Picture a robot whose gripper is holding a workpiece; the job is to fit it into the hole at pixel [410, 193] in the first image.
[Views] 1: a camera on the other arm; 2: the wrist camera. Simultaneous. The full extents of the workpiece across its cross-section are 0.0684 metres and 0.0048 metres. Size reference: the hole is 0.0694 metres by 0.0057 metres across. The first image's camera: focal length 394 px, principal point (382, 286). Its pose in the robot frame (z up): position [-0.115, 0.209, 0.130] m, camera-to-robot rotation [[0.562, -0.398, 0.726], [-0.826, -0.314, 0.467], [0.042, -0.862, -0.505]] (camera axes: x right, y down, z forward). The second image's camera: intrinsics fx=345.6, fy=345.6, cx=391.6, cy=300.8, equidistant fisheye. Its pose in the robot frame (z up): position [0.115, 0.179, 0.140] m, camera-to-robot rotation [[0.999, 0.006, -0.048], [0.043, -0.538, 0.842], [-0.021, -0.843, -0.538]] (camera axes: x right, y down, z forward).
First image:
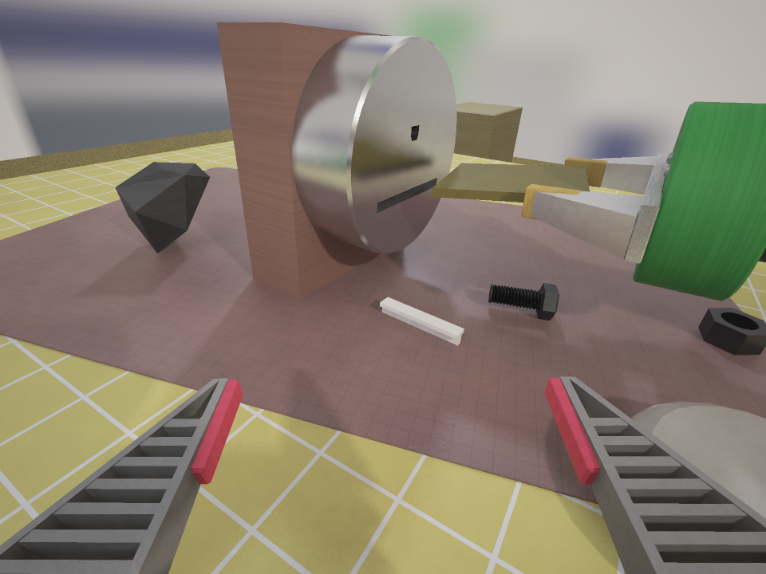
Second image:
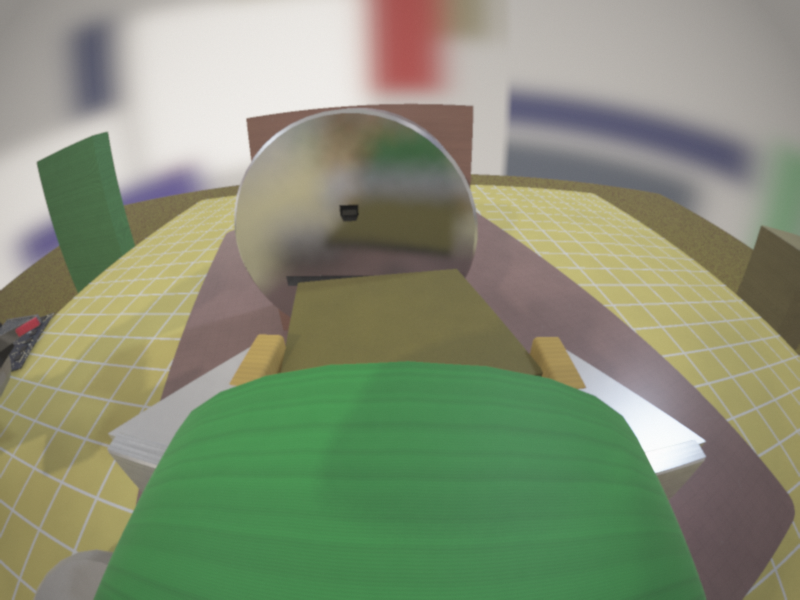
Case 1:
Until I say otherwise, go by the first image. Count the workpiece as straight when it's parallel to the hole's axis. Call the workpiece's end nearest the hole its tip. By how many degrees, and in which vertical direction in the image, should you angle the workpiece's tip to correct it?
9° up

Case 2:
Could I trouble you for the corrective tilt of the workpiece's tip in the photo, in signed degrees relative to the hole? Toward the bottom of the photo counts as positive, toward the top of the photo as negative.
-9°

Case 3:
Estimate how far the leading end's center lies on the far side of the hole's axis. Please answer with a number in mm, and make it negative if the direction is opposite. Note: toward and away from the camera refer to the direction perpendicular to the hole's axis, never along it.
10.2

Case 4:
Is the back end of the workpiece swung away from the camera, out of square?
Yes

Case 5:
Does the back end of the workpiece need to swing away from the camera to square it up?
No

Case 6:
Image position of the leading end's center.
(448, 178)

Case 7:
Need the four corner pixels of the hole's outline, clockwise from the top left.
(377, 202), (437, 177), (436, 186), (376, 213)

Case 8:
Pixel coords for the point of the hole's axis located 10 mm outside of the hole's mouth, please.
(424, 197)

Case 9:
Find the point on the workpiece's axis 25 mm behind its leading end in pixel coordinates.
(491, 179)

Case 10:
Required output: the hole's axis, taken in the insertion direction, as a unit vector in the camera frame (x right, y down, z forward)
[-0.83, -0.31, 0.47]

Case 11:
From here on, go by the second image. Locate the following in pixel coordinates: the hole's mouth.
(354, 280)

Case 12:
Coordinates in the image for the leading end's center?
(379, 280)

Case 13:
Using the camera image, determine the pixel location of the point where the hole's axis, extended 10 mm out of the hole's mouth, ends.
(351, 291)

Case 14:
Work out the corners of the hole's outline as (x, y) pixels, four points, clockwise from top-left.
(286, 276), (426, 275), (426, 286), (288, 286)

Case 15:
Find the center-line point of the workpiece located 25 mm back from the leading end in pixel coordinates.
(388, 307)

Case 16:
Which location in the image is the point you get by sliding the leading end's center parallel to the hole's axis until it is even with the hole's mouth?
(382, 262)

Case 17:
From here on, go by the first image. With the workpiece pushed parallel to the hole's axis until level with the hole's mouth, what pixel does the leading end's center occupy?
(422, 172)

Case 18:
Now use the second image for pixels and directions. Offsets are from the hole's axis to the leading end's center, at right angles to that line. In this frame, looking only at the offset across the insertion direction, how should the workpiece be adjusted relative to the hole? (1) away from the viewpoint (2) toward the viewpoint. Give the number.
1

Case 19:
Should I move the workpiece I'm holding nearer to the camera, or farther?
I should move it farther.
